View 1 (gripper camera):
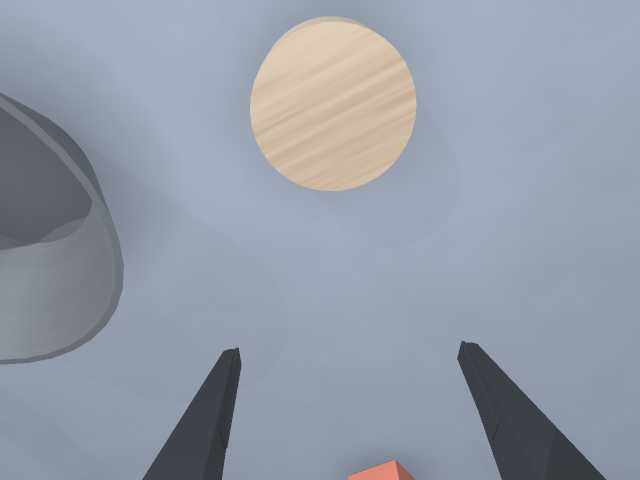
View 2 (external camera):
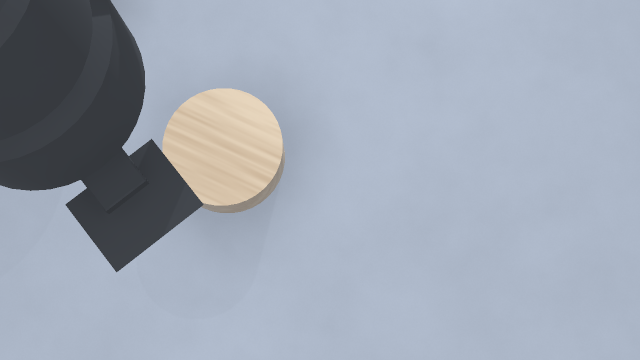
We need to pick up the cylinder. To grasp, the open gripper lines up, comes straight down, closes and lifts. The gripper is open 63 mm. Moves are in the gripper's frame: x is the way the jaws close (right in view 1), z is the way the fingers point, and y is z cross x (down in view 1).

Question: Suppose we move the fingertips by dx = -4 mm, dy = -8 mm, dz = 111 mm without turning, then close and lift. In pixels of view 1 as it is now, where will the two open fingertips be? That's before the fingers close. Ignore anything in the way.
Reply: (261, 174) and (384, 171)

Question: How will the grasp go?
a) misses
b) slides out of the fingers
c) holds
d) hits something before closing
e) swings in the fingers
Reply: b
